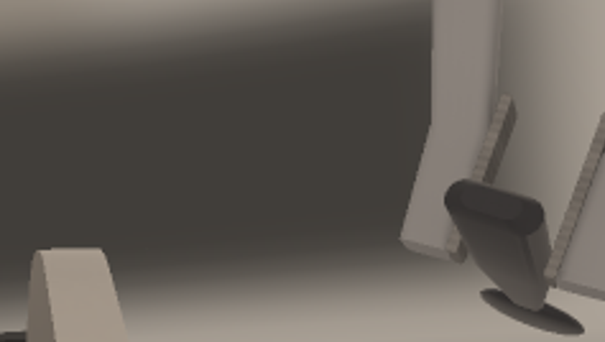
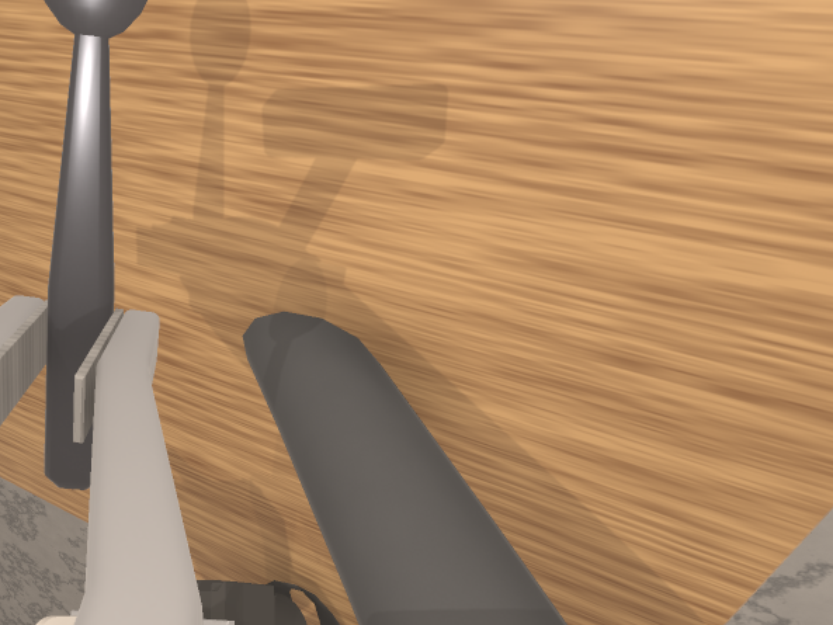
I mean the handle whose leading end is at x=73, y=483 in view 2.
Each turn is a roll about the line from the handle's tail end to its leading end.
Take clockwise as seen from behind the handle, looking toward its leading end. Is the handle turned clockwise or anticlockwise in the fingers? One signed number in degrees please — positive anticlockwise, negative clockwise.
+5
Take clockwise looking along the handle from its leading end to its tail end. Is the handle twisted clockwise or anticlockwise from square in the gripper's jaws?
Clockwise
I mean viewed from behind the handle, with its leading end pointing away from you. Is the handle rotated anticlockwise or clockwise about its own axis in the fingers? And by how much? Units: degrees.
Anticlockwise, 5 degrees
